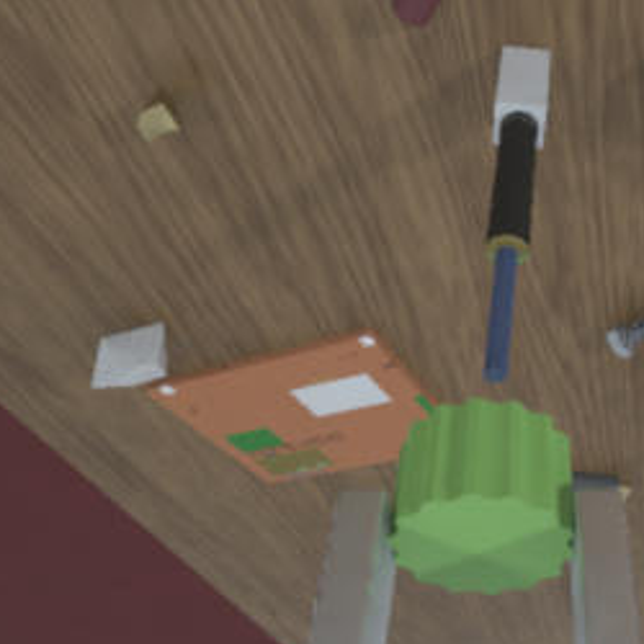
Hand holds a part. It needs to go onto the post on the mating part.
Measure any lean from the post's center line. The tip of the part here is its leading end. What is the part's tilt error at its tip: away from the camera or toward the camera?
The tip is off by 7° away from the camera.

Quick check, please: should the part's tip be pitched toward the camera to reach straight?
Yes

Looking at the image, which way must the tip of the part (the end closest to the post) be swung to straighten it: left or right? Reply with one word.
right

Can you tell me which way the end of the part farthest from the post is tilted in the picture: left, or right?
Right

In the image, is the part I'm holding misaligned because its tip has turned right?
No

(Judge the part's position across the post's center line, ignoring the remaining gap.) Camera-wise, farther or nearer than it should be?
Nearer

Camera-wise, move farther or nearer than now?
Farther

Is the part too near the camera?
Yes
